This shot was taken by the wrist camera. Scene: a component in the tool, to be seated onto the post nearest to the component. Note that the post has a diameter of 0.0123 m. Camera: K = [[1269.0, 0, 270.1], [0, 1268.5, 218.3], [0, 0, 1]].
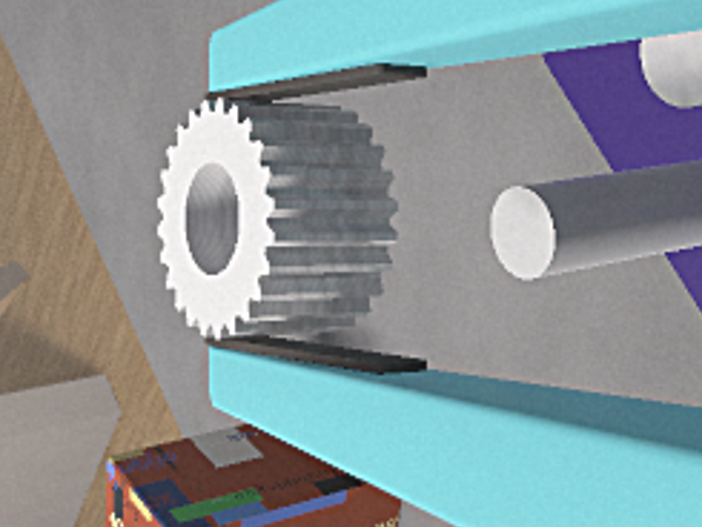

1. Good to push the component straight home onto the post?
No. Tilt the component's tail end 7° toward the bottom of the picture and 2° to the far side, pivoting on its leading end. Shift the component 6 mm toward the bottom of the picture and 3 mm to the far side. Then slide it straight on.
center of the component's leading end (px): (329, 218)
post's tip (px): (521, 233)
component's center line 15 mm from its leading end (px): (218, 218)
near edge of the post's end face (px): (553, 228)
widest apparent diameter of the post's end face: 93 px
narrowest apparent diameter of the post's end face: 62 px
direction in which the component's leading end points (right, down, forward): [0.85, 0.00, 0.53]
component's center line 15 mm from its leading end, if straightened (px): (217, 235)
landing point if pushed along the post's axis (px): (528, 189)
